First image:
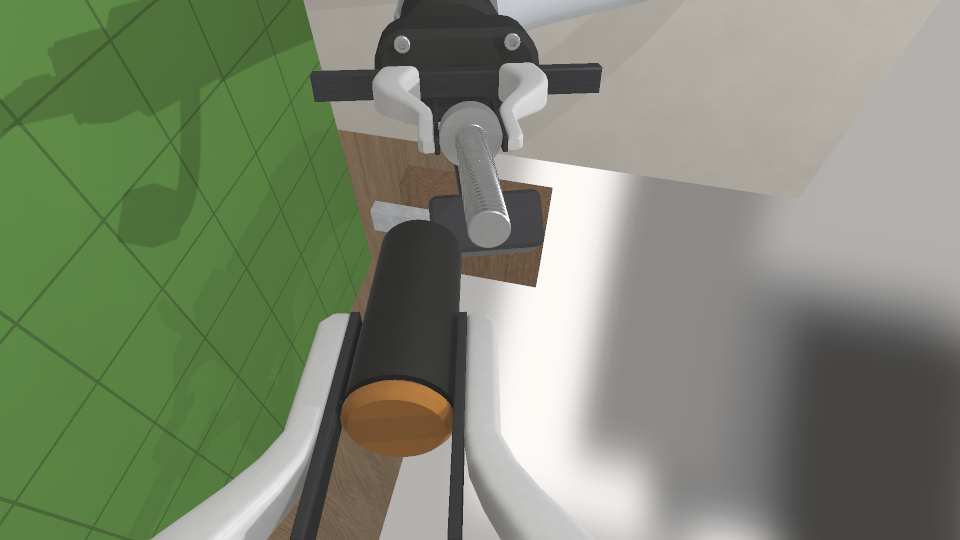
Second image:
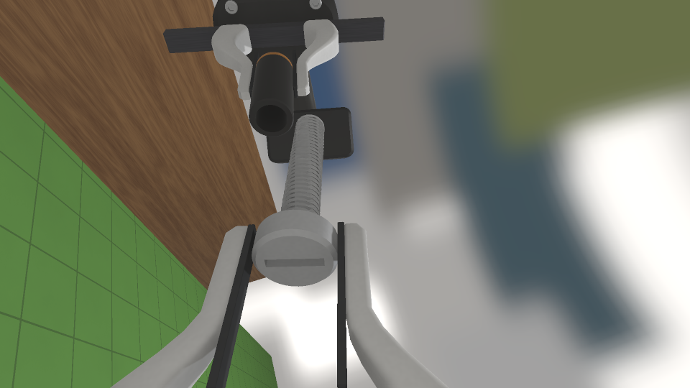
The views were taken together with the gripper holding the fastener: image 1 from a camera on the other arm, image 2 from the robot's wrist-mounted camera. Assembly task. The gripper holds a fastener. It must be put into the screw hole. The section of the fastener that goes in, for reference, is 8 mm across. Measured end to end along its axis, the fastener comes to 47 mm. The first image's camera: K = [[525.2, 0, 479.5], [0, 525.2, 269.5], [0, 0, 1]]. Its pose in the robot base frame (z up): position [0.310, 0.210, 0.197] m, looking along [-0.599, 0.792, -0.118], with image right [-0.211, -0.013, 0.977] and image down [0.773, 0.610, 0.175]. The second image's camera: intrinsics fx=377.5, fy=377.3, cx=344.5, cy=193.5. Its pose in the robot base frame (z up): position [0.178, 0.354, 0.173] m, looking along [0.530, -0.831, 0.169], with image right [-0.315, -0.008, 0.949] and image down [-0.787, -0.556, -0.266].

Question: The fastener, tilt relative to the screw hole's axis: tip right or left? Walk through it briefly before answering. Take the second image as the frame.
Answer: Tip at (310, 126)
30 mm back along its center line: (302, 198)
If it were straight, that would be at (315, 204)
The difference has a component of 13.9 px left
At about 4.74 px/mm, that's 13.9 / 4.74 = 2.9 mm
Its back end leans asin(2.9 / 30) = 6° that way, so its tip points right
Final answer: Right

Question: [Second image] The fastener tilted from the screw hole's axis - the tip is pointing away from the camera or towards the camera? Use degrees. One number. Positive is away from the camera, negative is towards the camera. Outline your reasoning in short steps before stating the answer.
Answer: Tip at (310, 126)
30 mm back along its center line: (302, 198)
If it were straight, that would be at (315, 204)
The difference has a component of 5.1 px towards the camera
At about 3.39 px/mm, that's 5.1 / 3.39 = 1.5 mm
Its back end leans asin(1.5 / 30) = 3° that way, so its tip points away from the camera
Final answer: +3

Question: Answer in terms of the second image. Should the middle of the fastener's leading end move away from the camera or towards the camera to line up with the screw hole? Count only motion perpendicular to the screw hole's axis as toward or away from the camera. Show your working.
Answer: Tip at (310, 126), screw hole at (271, 119)
Gap along the axis ≈ 8.7 mm
Pushed straight in, it lands at (309, 110)
Its miss has a component of 10.0 px towards the camera
Scale that way ≈ 3.02 px/mm
Offset = 10.0 / 3.02 = 3.3 mm
Final answer: Away

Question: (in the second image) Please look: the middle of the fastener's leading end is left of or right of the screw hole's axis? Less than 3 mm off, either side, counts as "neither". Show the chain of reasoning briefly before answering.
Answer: Tip at (310, 126), screw hole at (271, 119)
Gap along the axis ≈ 8.7 mm
Pushed straight in, it lands at (309, 110)
Its miss has a component of 37.6 px right
Scale that way ≈ 3.5 px/mm
Offset = 37.6 / 3.5 = 10.7 mm
Final answer: Right

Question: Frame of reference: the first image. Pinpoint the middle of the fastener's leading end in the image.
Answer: (489, 230)

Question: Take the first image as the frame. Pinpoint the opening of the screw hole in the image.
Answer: (421, 251)

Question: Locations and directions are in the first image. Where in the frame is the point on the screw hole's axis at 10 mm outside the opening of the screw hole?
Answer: (426, 216)

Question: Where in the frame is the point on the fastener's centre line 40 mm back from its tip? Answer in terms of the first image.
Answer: (471, 141)

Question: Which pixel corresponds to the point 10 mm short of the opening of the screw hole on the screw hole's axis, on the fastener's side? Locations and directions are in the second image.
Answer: (270, 138)

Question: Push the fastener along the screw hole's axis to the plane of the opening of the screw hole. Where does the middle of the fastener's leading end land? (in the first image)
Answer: (490, 261)

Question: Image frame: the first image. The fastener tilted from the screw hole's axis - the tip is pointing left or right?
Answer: Right

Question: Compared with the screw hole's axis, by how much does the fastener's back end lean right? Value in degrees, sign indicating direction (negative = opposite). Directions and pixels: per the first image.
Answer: -5
